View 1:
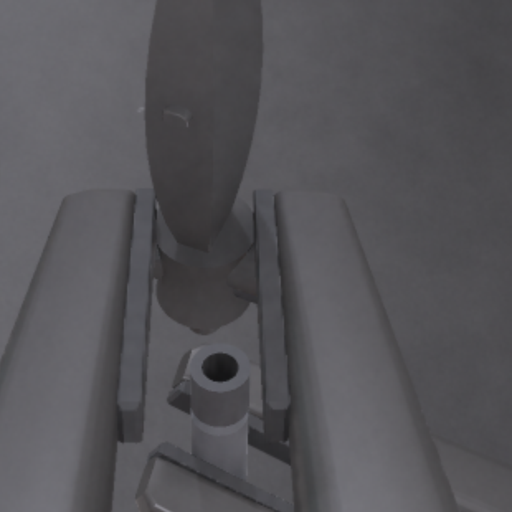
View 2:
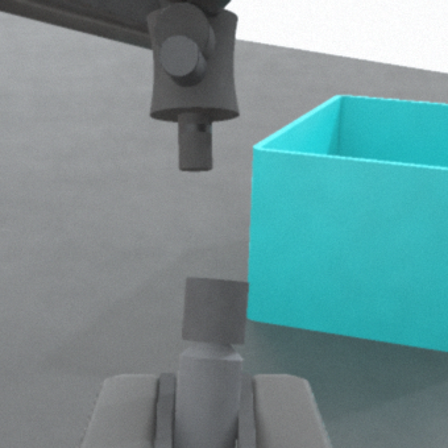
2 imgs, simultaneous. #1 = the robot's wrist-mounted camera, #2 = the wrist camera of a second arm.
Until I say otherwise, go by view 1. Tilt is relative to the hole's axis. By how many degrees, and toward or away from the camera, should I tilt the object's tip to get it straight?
6 degrees, toward the camera.
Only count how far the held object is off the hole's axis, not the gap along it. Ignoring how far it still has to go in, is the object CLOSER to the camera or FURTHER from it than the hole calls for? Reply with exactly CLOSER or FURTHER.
CLOSER
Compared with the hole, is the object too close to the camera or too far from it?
Too close
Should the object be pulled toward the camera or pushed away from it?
pushed
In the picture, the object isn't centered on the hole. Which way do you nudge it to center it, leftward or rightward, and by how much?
Rightward, 2 mm
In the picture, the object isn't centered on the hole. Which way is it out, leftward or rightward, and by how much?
Leftward, 2 mm
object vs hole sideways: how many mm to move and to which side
2 mm, right
